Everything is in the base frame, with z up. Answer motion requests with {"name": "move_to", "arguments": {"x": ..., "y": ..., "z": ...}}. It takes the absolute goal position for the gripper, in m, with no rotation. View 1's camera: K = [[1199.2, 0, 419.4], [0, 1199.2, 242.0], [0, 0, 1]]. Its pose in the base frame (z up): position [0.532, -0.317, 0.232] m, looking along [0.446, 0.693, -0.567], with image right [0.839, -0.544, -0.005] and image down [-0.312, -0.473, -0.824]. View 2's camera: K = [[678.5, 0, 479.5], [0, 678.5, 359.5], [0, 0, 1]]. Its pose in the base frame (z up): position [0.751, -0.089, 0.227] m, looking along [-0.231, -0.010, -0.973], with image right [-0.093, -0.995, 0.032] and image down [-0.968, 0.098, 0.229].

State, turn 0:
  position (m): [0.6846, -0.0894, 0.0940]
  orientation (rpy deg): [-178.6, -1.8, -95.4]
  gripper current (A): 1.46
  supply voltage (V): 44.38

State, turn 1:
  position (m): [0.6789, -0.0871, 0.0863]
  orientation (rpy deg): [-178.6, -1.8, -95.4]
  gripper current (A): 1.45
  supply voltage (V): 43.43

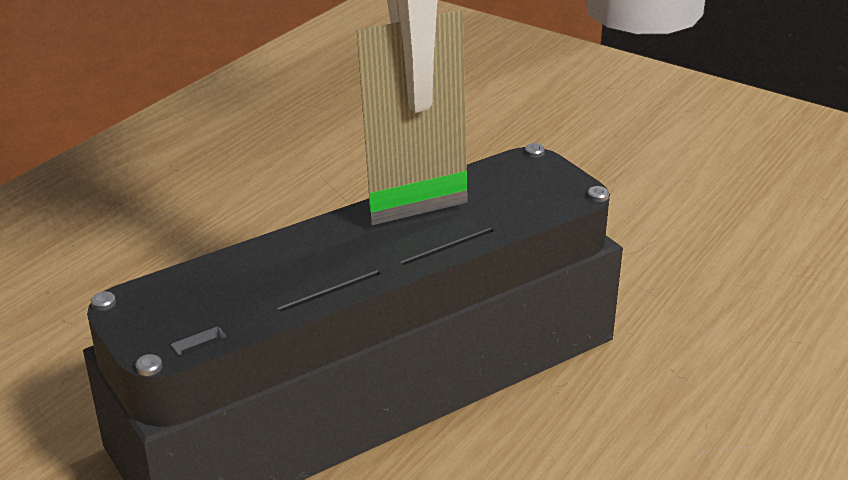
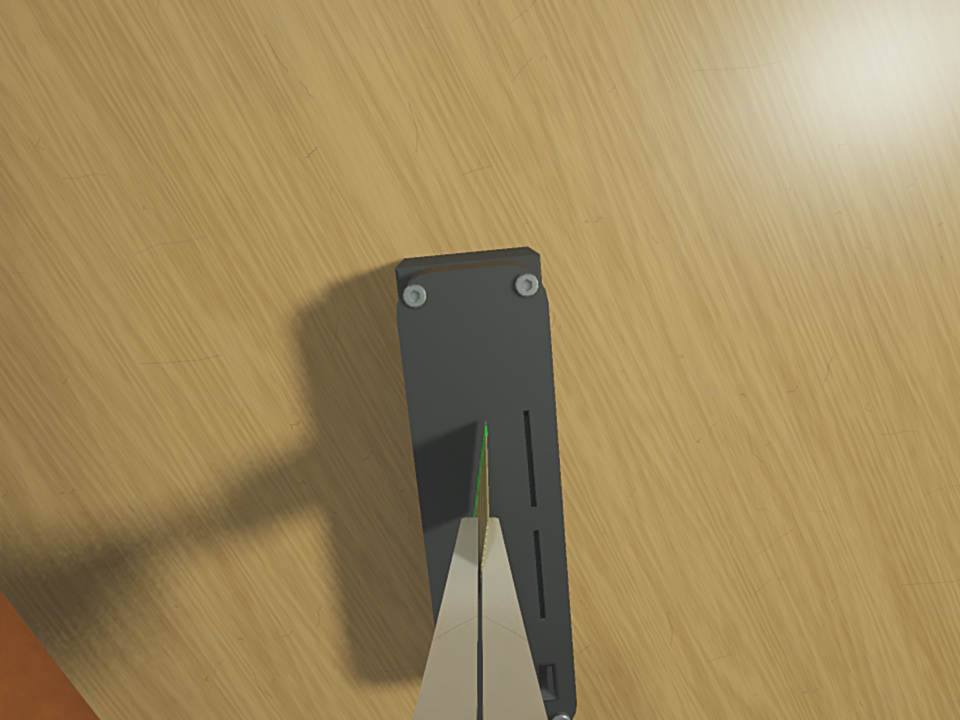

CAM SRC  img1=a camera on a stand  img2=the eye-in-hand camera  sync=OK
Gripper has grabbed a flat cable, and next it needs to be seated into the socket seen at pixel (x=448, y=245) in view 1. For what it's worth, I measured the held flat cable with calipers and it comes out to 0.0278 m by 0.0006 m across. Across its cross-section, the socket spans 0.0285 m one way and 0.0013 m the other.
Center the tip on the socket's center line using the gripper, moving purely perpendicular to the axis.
{"name": "move_to", "arguments": {"x": 0.6789, "y": -0.1011, "z": 0.0863}}
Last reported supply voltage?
43.43 V
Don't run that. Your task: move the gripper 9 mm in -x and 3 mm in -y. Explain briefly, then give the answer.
Now at [0.6789, -0.0871, 0.0863]
Move by [-0.0090, -0.0030, 0.0000]
x: 0.6789 - 0.0090 = 0.6699
y: -0.0871 - 0.0030 = -0.0901
z: 0.0863 + 0.0000 = 0.0863
Final answer: {"name": "move_to", "arguments": {"x": 0.6699, "y": -0.0901, "z": 0.0863}}
